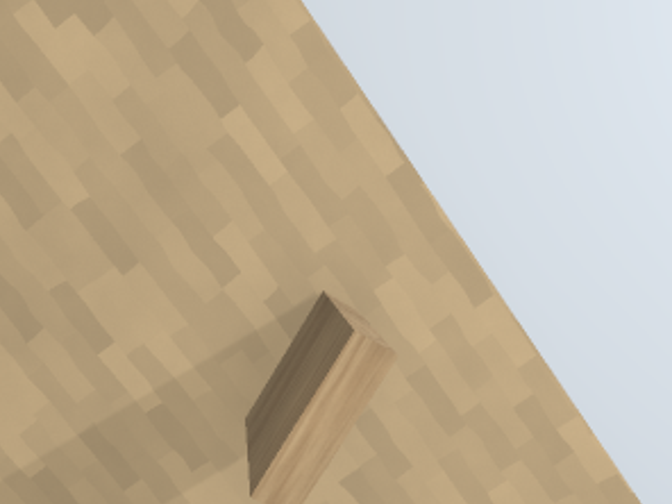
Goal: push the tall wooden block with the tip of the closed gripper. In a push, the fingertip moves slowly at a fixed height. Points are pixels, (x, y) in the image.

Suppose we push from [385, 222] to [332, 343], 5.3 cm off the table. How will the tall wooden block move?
It slides along with almost no turn.
